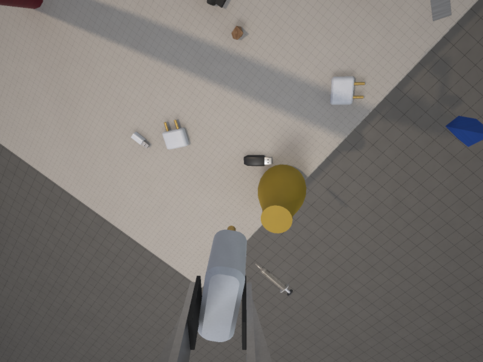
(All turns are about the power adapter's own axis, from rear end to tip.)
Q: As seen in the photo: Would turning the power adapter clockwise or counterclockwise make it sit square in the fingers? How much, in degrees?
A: 10° counterclockwise
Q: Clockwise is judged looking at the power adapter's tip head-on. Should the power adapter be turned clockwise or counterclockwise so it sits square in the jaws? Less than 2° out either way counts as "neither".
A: clockwise
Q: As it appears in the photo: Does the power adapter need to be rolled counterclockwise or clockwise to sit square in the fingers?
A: counterclockwise
